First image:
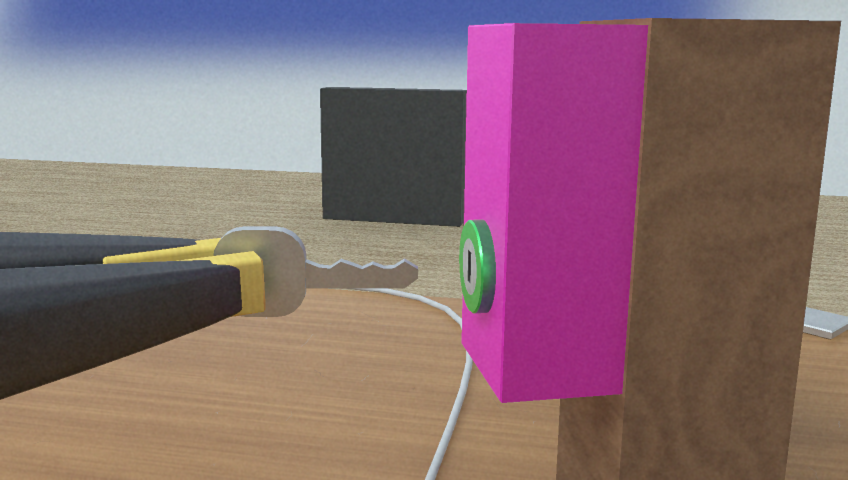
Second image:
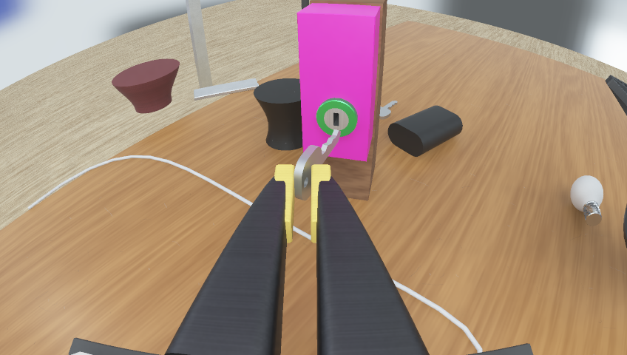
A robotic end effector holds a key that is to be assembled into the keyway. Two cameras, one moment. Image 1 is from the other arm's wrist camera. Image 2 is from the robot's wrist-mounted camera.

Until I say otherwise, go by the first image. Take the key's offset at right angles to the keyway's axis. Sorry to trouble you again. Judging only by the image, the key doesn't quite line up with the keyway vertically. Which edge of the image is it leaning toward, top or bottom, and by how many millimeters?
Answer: Bottom, 0.8 mm
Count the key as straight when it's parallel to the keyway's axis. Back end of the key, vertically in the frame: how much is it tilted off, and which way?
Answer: 3°, up
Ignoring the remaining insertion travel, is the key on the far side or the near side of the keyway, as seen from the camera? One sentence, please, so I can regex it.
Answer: It is on the near side.
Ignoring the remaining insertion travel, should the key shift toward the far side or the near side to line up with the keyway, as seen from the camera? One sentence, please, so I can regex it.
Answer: It should shift toward the far side.
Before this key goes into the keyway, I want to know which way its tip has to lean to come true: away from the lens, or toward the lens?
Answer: Away from the lens
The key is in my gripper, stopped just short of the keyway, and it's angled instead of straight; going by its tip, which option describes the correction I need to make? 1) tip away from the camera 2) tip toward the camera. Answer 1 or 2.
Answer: 1
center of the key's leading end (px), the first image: (418, 272)
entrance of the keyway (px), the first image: (469, 266)
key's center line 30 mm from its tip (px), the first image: (280, 272)
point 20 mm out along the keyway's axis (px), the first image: (382, 270)
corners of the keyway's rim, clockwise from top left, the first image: (468, 249), (471, 252), (470, 284), (467, 280)
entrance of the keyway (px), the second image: (336, 119)
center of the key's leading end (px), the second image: (338, 132)
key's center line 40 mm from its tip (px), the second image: (302, 180)
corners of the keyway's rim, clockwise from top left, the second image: (333, 112), (339, 113), (338, 126), (333, 125)
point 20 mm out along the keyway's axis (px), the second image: (327, 139)
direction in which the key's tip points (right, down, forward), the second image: [0.40, -0.57, 0.72]
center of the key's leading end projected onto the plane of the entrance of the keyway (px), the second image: (343, 119)
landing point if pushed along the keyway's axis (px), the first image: (473, 269)
